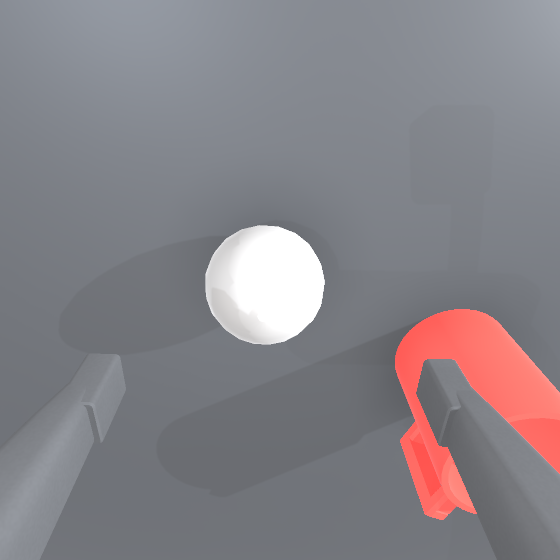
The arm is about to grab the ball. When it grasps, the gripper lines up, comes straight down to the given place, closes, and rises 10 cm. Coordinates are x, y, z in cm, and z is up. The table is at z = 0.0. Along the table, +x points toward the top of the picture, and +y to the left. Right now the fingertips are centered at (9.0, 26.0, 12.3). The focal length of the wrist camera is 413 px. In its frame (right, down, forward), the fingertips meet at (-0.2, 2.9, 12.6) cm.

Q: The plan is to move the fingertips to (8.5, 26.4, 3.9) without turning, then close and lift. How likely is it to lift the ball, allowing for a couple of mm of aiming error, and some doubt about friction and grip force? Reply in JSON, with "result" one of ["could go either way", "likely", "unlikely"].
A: {"result": "could go either way"}
